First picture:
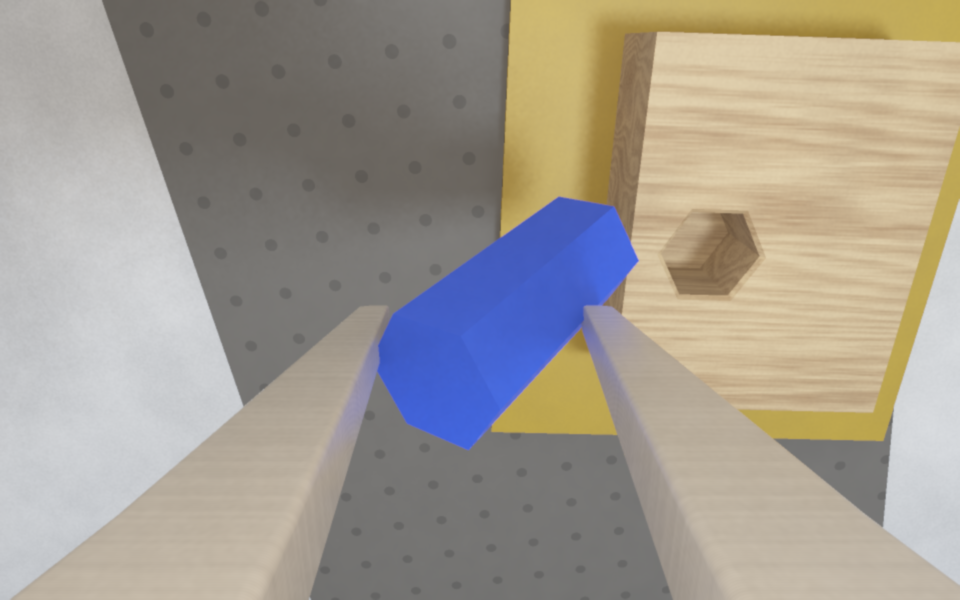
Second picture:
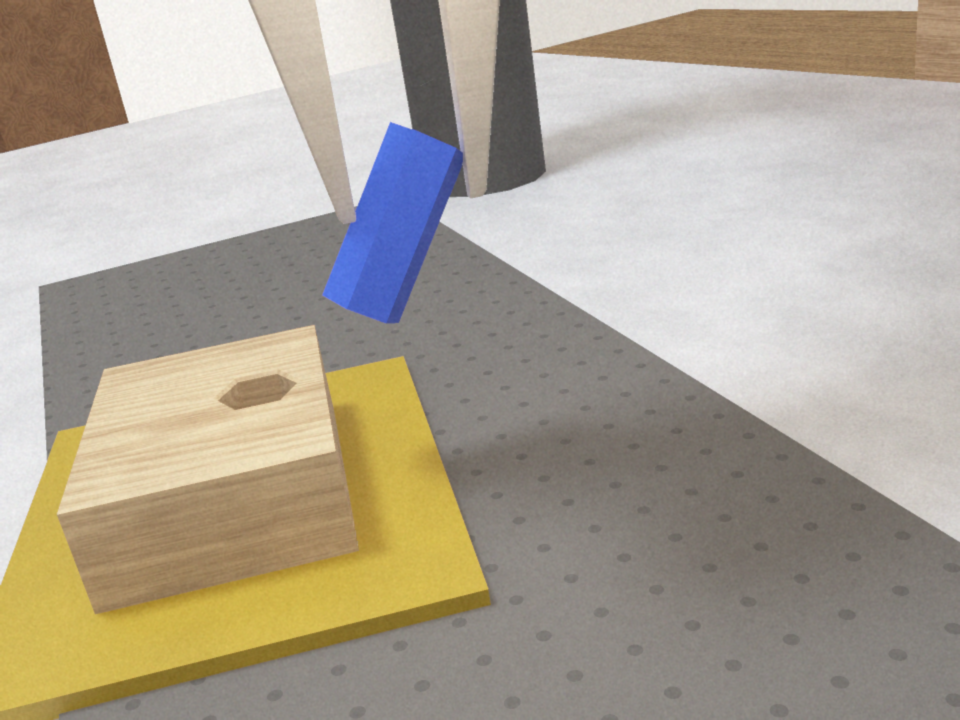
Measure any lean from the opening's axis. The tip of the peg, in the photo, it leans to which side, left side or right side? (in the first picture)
right
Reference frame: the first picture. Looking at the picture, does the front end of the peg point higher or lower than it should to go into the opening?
higher
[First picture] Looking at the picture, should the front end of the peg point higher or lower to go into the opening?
lower
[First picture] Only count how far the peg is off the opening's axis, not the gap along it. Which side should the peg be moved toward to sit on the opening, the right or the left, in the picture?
right
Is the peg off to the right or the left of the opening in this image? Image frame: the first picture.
The left
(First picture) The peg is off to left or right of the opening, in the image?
Left
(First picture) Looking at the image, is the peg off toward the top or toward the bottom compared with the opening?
It's off toward the top of the image.
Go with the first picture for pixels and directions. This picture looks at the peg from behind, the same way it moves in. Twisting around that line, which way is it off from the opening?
Counterclockwise.
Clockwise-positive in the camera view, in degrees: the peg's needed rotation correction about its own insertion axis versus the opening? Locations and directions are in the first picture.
2°
